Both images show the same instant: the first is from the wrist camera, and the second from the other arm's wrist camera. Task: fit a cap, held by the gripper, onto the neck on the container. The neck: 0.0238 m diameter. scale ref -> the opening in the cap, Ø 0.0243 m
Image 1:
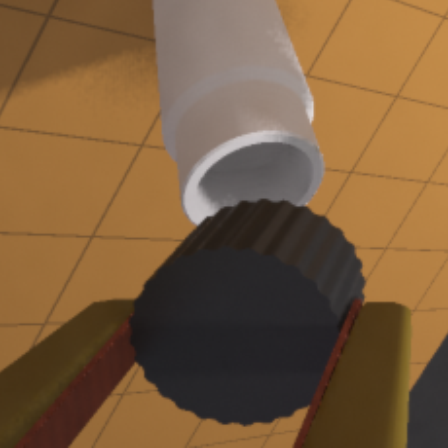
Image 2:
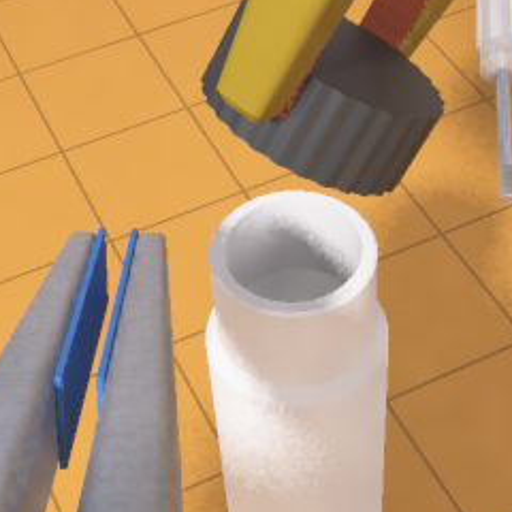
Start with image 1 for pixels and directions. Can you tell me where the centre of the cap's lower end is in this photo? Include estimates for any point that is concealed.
(272, 282)
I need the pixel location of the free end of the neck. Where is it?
(257, 185)
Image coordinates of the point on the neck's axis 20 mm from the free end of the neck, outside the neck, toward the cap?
(276, 271)
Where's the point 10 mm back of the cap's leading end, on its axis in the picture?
(241, 331)
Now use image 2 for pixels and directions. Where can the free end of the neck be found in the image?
(293, 248)
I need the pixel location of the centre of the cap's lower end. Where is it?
(301, 128)
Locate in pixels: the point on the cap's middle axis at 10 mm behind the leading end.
(338, 62)
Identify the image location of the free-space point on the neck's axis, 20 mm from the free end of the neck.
(288, 145)
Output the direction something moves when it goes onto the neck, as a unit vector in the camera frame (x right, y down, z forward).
[0.05, 0.69, 0.73]
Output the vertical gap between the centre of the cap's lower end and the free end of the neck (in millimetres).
23.0 mm
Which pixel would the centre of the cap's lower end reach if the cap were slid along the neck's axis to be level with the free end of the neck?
(305, 248)
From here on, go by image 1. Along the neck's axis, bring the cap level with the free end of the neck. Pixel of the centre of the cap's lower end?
(250, 181)
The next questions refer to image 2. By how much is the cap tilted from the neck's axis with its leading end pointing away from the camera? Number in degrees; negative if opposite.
-18
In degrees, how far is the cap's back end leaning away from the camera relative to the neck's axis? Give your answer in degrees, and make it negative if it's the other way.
18
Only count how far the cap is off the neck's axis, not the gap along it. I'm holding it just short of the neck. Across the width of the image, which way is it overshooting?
To the right.
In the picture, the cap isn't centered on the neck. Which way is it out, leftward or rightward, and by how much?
Rightward, 1.8 mm
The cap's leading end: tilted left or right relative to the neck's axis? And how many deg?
Left, 30°
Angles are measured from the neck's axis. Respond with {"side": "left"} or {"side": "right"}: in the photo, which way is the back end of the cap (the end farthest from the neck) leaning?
{"side": "right"}
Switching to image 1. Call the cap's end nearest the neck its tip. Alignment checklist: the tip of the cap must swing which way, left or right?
left
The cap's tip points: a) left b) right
b
